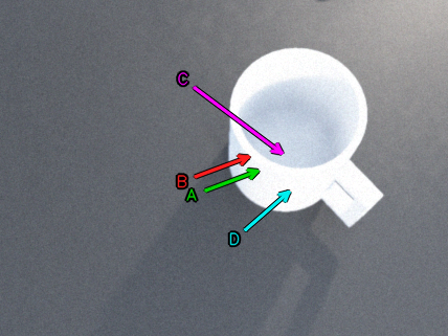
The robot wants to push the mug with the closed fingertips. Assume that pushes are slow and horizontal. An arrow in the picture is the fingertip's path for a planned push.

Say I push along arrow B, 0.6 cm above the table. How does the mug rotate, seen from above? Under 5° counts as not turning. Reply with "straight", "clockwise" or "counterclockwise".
clockwise
